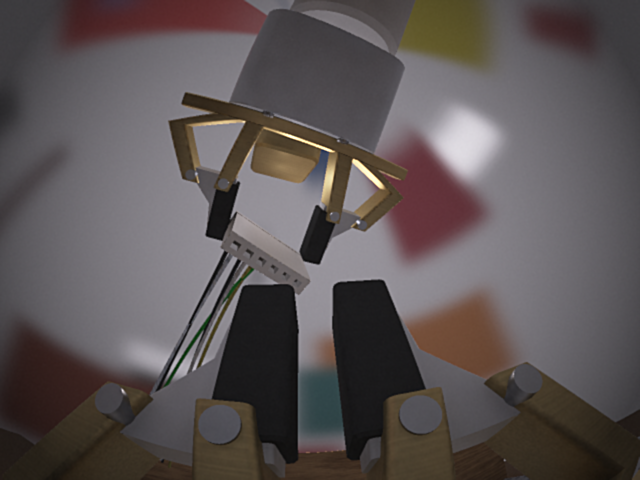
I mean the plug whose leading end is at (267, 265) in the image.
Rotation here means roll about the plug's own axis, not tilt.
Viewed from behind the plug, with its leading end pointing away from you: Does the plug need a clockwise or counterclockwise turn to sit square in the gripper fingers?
clockwise
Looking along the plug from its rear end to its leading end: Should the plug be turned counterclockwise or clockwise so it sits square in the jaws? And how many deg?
20° clockwise
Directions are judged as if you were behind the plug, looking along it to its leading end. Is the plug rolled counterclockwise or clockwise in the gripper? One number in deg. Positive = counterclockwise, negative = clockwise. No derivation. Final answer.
20
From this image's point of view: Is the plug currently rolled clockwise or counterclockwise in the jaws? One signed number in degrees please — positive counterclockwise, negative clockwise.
-20
